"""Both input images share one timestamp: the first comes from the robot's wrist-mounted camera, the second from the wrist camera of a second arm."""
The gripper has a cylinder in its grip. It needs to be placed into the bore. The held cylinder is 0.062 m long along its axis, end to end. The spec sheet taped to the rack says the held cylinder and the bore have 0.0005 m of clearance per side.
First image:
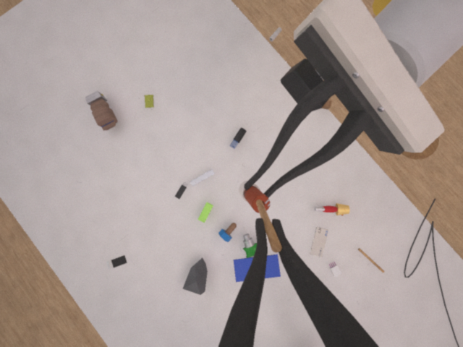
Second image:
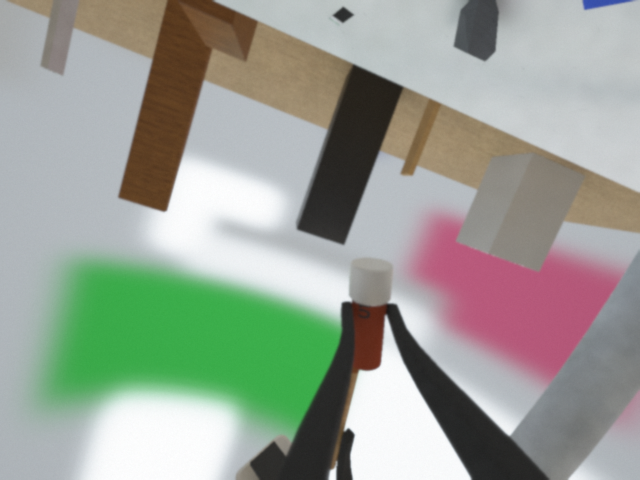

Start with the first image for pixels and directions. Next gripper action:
Tilt the cylinder's rear end 10 degrees right, pivoting on its tip. Shift the cylinder 3 mm right and 3 mm down in the image. Then push it straight in.
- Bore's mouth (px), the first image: [261, 204]
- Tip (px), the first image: [259, 202]
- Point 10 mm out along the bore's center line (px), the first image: [265, 209]
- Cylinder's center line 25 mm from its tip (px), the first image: [264, 215]
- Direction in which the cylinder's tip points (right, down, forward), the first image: [-0.01, -0.17, 0.99]
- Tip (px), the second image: [354, 369]
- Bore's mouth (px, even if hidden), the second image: [364, 360]
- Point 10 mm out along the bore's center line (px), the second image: [363, 380]
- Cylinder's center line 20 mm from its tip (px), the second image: [345, 403]
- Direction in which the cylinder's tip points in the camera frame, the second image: [0.16, -0.93, -0.32]
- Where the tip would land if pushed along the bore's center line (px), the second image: [354, 360]
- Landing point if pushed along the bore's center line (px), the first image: [257, 200]
